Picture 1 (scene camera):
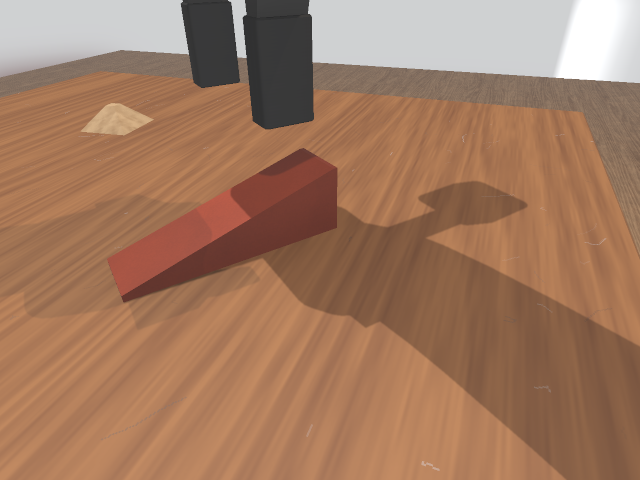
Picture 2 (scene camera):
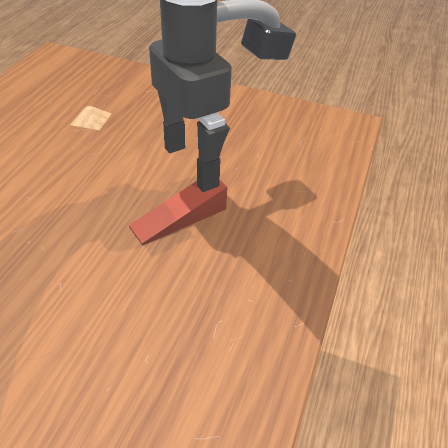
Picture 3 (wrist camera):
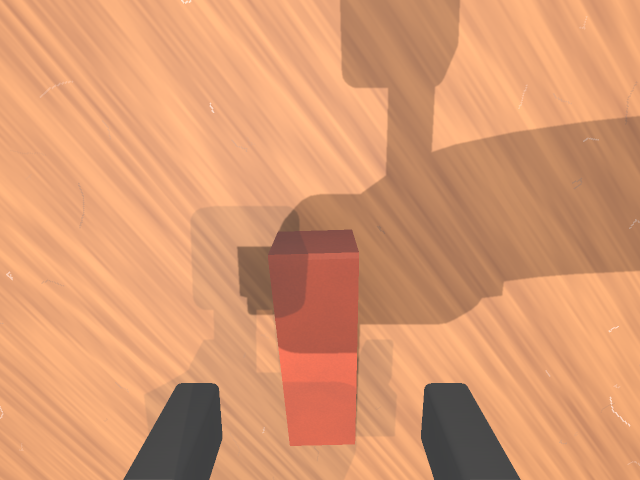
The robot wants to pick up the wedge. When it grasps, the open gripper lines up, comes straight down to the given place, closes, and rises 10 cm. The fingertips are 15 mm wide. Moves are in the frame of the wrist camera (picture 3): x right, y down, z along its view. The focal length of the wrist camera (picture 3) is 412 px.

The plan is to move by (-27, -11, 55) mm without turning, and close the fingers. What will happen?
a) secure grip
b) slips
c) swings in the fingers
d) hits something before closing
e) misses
d

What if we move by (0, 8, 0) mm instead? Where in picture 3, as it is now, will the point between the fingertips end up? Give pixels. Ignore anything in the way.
(321, 441)

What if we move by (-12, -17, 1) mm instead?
(274, 344)

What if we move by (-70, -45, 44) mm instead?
(129, 238)

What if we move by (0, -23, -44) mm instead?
(322, 384)

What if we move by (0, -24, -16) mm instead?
(321, 331)
